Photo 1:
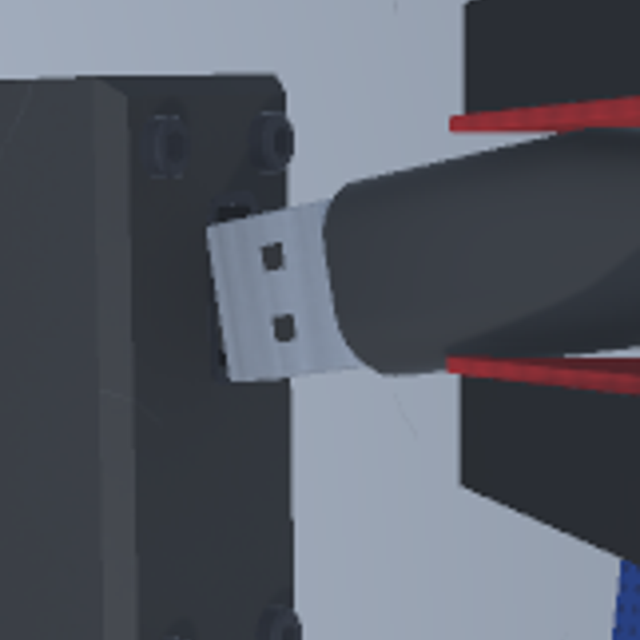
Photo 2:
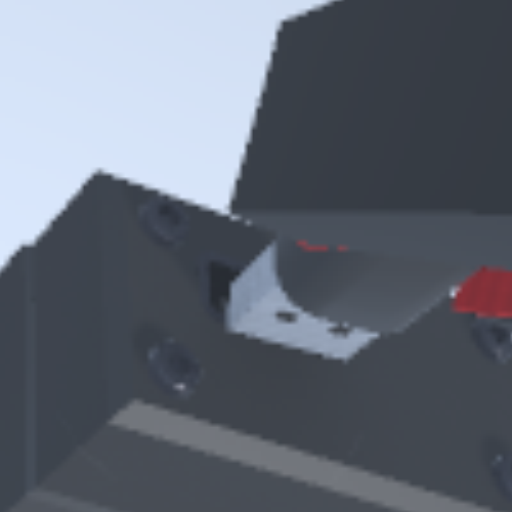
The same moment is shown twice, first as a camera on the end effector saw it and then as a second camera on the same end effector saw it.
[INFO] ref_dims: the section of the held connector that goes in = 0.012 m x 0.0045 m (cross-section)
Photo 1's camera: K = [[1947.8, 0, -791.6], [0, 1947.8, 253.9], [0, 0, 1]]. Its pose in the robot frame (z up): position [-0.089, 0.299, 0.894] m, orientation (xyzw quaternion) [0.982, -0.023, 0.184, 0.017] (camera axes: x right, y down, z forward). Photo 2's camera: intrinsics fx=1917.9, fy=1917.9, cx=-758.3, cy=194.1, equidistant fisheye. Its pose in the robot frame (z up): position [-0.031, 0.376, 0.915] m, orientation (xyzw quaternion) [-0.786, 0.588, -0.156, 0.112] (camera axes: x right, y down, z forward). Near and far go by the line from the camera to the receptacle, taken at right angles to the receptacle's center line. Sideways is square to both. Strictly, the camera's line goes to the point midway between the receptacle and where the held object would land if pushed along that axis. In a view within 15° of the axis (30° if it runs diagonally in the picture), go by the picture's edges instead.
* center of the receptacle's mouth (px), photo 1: (234, 287)
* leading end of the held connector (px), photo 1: (237, 303)
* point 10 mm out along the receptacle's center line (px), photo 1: (369, 291)
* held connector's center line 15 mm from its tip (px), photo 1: (416, 271)
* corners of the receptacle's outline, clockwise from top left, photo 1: (214, 207), (250, 204), (253, 366), (217, 372)
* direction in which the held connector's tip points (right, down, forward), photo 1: [-0.34, 0.17, 0.93]
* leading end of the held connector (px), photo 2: (288, 322)
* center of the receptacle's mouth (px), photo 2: (266, 303)
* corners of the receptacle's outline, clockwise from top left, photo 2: (206, 259), (319, 298), (325, 347), (211, 308)
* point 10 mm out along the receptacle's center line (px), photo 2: (330, 241)
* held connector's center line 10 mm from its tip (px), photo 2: (336, 280)
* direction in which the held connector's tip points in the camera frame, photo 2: [0.08, 0.40, 0.91]
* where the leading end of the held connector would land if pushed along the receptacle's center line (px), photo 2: (277, 332)
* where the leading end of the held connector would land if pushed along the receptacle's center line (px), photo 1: (215, 302)
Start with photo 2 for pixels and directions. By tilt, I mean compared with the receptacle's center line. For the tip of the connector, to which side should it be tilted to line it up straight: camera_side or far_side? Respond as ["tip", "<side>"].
["tip", "camera_side"]
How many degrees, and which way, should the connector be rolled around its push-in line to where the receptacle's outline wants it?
3° counterclockwise.
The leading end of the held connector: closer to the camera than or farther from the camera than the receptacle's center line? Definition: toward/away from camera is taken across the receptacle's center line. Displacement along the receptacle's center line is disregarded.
closer
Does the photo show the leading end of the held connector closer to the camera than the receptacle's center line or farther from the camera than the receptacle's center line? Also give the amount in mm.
1.4 mm closer
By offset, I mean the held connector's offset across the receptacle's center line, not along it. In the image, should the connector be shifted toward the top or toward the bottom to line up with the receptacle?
Toward the top
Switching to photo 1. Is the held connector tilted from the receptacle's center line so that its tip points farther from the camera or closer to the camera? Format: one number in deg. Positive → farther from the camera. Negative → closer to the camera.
15
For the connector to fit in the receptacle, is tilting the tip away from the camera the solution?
No
